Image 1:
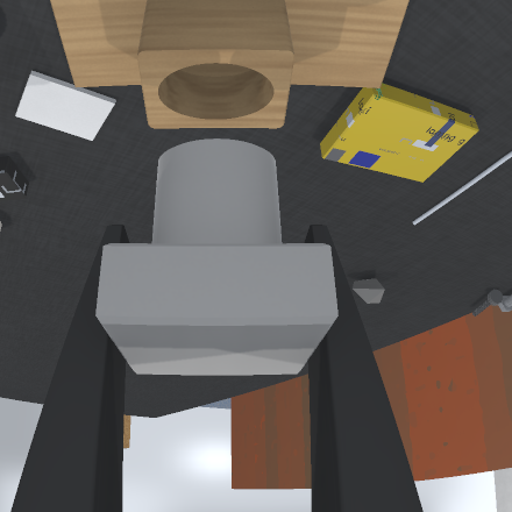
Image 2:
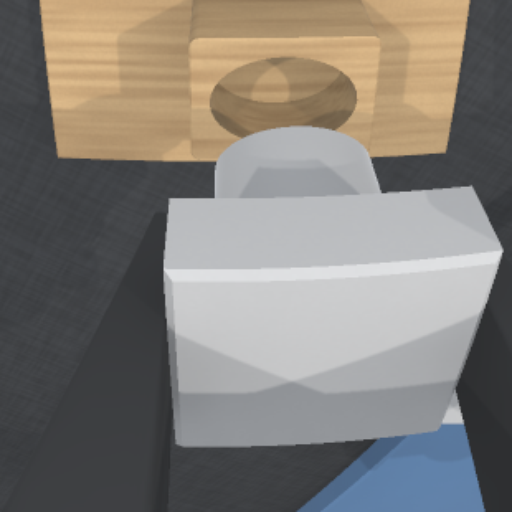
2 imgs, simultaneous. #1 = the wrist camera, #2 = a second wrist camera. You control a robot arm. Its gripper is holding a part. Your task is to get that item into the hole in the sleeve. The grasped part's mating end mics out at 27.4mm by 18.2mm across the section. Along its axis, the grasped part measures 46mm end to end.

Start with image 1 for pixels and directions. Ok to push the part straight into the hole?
Yes. It's lined up and straight, so push it straight in.
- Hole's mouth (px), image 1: (215, 92)
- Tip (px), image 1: (216, 160)
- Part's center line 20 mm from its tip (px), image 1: (216, 235)
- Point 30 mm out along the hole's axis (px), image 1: (216, 188)
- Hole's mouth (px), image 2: (284, 102)
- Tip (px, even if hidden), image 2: (293, 164)
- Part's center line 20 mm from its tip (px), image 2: (305, 240)
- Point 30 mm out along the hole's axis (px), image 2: (298, 194)
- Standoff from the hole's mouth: 21.9 mm
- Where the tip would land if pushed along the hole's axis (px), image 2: (283, 101)
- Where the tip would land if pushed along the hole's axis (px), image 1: (216, 93)
